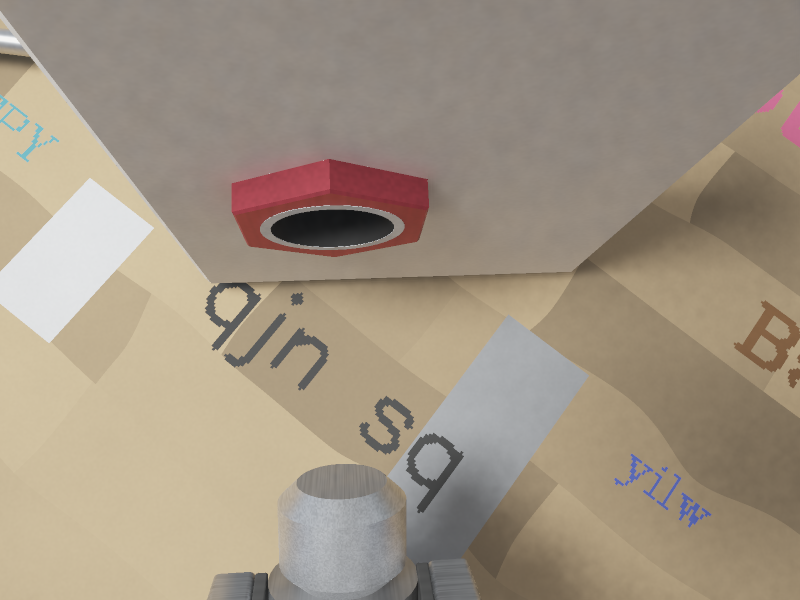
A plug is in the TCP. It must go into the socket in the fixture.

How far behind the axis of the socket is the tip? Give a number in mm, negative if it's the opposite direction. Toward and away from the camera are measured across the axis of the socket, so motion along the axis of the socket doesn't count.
-0.1
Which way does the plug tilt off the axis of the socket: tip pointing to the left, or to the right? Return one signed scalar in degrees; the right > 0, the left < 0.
+1
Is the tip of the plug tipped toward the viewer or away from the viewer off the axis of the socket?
toward
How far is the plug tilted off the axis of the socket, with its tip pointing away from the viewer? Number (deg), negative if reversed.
-21
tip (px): (341, 480)
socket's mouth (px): (332, 229)
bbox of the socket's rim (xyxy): [270, 209, 393, 246]
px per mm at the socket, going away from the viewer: 2.1
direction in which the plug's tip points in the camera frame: [0.00, -0.99, -0.15]
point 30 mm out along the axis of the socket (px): (339, 437)
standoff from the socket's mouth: 35.9 mm
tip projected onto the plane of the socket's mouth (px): (333, 229)
